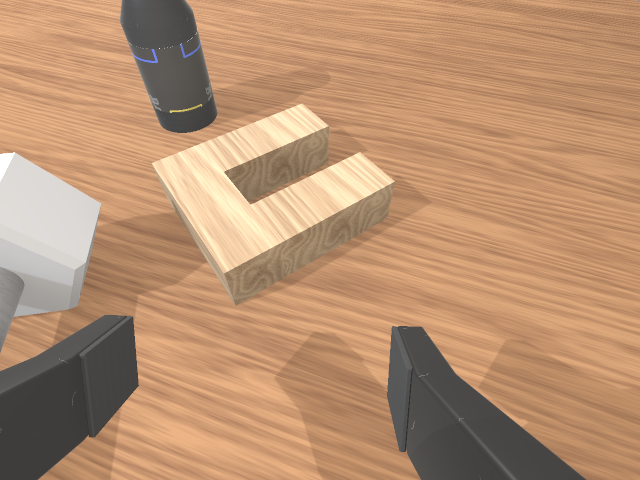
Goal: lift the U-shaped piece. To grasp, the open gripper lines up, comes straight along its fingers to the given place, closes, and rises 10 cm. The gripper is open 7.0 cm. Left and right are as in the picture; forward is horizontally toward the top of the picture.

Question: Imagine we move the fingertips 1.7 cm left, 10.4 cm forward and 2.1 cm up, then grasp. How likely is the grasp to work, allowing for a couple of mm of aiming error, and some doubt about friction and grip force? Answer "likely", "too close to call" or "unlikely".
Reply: unlikely

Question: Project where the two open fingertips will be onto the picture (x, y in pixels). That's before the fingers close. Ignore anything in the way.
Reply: [150, 81] and [324, 84]

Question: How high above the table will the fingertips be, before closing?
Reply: 7.4 cm

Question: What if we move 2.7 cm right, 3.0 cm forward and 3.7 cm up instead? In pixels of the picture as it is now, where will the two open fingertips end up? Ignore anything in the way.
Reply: [224, 176] and [509, 184]

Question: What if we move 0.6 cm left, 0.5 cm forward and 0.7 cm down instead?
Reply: [129, 344] and [363, 353]

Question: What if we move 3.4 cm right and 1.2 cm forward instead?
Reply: [261, 312] and [499, 321]

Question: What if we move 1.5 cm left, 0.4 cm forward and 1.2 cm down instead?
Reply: [108, 353] and [333, 362]

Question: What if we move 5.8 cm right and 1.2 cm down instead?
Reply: [342, 366] and [577, 376]

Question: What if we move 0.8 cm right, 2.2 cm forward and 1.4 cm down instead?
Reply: [195, 304] and [401, 312]

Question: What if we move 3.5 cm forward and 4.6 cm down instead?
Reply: [201, 312] and [364, 318]
